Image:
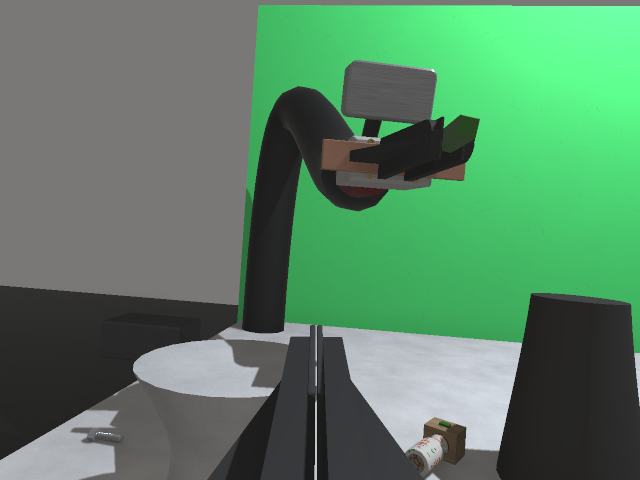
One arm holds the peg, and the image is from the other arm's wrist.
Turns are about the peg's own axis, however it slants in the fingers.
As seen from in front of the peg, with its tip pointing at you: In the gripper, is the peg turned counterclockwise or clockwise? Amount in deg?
Clockwise, 8.9°

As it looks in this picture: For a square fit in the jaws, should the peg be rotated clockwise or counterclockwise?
Counterclockwise
